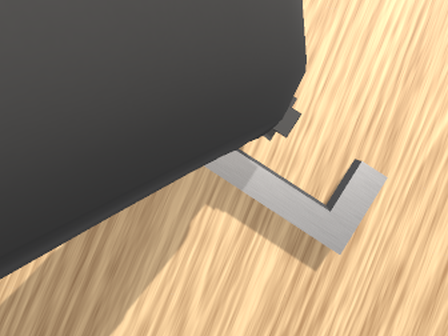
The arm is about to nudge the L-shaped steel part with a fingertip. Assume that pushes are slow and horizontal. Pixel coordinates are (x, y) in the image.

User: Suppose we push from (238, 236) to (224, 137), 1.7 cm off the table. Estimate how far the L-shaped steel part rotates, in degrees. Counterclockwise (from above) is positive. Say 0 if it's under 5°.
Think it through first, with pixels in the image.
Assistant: In the image, it goes mostly up.
The center of mass is at (297, 192).
The push's line passes left of the center of mass.
Pushing up, left of the center of mass, turns it clockwise.
Answer: -21
